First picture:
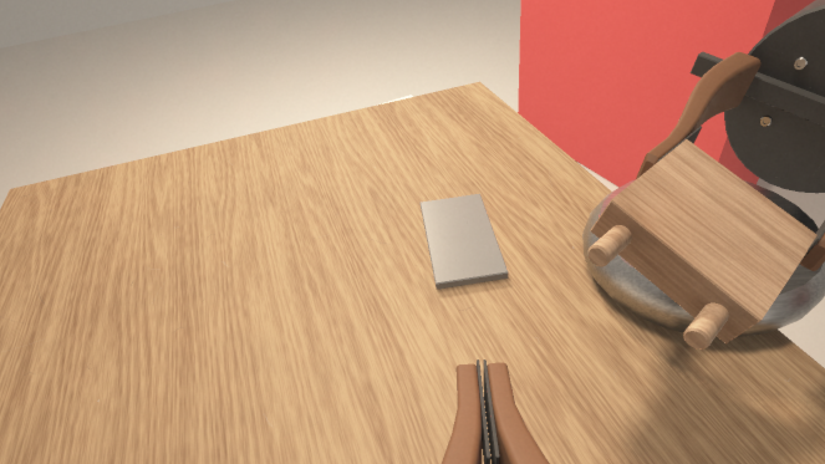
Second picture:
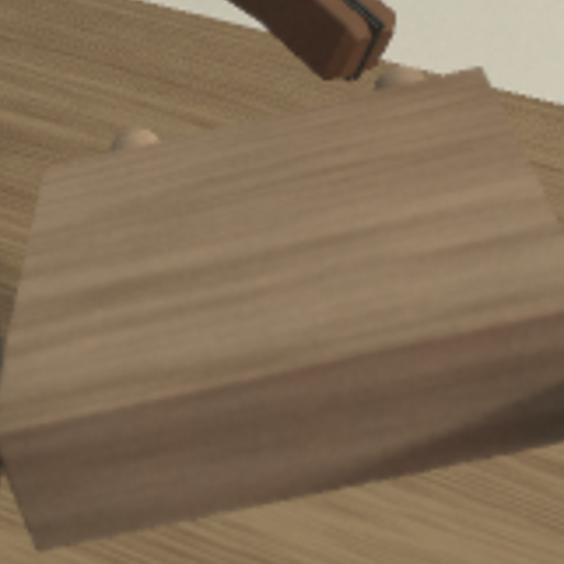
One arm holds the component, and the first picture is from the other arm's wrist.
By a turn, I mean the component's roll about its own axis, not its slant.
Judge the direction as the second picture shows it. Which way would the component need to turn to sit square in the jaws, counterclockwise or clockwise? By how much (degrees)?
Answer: 12° clockwise
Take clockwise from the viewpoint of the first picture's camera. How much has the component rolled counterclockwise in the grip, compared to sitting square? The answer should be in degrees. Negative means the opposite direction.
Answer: -12
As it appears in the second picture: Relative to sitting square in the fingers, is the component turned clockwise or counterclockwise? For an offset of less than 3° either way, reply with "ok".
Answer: counterclockwise
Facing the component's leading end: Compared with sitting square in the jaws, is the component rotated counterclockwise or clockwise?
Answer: clockwise
